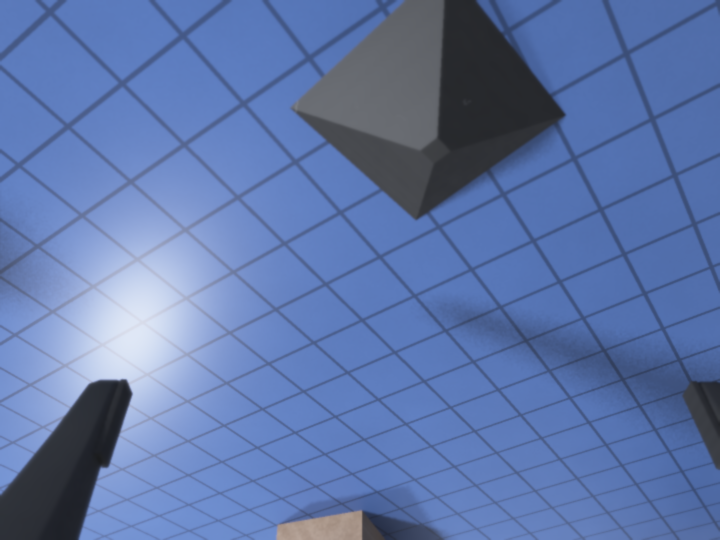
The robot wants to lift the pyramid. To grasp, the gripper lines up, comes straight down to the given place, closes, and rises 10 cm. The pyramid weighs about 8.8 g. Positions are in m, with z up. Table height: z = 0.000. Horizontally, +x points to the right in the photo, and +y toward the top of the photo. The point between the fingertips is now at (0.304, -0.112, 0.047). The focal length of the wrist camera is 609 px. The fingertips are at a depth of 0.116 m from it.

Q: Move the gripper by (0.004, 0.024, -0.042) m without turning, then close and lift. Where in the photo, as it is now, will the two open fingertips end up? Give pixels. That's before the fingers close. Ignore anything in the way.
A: (175, 157) and (667, 160)

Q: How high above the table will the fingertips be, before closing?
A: 0.005 m

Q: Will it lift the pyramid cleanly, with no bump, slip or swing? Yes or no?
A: No
